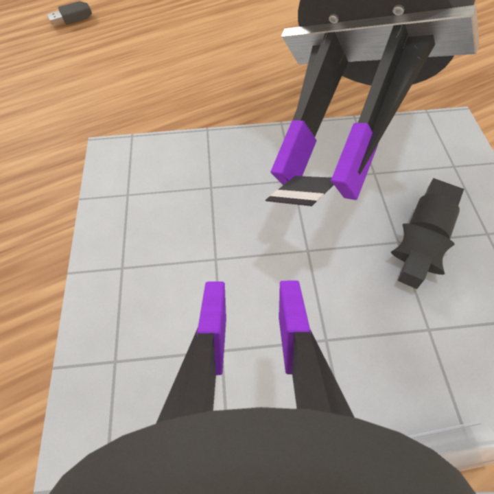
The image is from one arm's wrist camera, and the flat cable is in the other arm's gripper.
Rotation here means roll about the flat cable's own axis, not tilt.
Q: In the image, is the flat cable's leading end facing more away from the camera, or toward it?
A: Toward
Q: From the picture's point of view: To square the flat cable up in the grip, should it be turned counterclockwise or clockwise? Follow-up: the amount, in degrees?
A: 6° clockwise
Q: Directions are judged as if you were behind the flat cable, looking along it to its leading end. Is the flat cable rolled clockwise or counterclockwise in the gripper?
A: Clockwise
